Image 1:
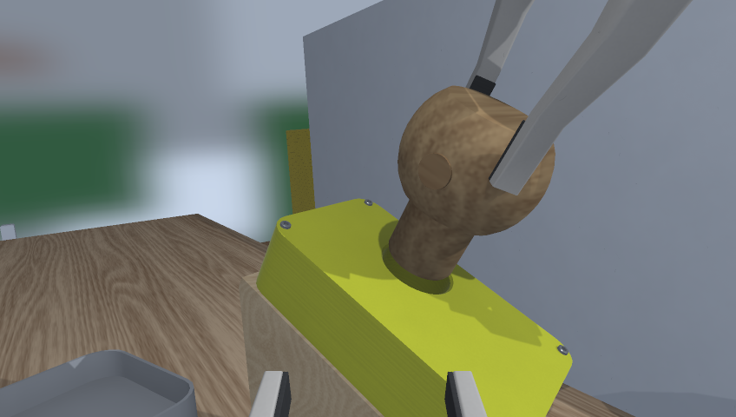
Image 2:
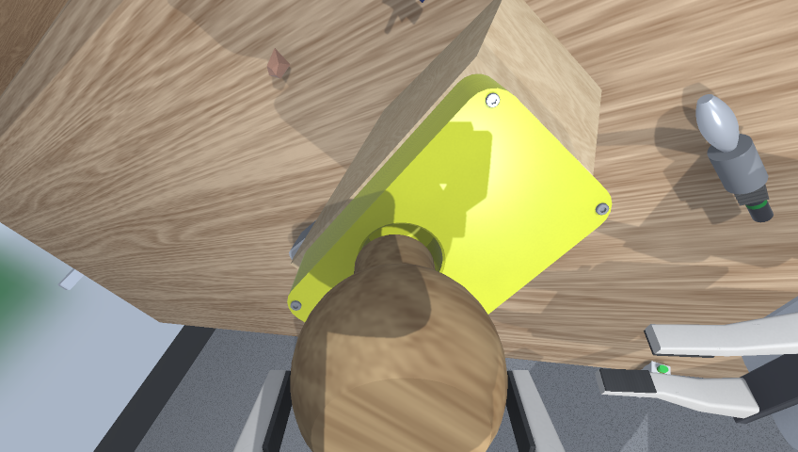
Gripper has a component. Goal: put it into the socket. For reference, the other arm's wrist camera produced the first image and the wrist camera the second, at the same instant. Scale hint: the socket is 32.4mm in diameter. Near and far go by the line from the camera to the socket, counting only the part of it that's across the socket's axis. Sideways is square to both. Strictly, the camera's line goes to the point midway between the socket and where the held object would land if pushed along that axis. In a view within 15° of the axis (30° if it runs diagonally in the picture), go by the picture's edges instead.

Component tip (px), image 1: (419, 257)
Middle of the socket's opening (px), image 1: (417, 266)
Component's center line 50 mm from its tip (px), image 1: (473, 159)
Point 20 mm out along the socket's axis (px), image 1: (437, 230)
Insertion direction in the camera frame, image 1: [-0.37, 0.82, 0.44]
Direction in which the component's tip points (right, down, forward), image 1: [-0.37, 0.80, 0.47]
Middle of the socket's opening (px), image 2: (401, 261)
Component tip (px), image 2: (394, 266)
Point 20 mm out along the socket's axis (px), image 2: (401, 293)
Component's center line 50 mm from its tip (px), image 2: (398, 370)
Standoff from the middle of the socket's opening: 3.2 mm
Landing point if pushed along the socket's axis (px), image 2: (394, 262)
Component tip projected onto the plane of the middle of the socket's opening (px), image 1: (416, 262)
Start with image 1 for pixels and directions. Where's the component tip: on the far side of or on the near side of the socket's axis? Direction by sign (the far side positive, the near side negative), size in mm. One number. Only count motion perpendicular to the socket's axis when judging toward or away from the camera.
+2.3
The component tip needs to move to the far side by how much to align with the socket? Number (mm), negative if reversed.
-2.3
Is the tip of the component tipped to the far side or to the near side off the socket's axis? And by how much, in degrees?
Far side, 2 degrees
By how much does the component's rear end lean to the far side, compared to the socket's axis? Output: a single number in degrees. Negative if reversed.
-2
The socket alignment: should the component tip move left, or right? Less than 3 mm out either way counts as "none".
none
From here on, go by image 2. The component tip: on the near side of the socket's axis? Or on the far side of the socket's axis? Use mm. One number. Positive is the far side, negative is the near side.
+0.3
